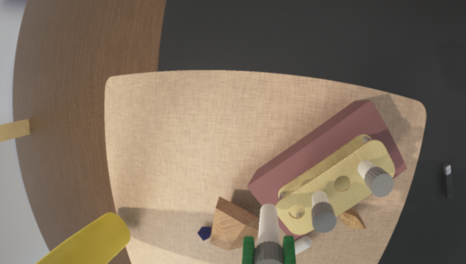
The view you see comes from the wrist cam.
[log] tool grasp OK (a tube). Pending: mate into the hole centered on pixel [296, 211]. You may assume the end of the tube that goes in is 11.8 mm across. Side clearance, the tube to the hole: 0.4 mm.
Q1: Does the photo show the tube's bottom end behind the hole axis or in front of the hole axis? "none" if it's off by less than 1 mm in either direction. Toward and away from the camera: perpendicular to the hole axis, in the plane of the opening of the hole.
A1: In front
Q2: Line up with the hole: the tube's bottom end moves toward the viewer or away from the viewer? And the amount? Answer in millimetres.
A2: 4.2 mm away
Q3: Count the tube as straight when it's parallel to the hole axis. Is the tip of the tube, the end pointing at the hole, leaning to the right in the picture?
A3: No
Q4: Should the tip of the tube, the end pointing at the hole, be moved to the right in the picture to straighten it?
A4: Yes
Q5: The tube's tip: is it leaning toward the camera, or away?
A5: away
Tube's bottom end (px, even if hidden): (268,210)
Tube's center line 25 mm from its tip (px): (268,229)
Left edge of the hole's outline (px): (288,210)
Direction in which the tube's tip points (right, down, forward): [0.04, -0.23, 0.97]
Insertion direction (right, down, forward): [0.17, -0.24, 0.95]
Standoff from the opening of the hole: 10.1 mm
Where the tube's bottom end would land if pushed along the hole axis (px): (270,203)
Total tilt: 8°
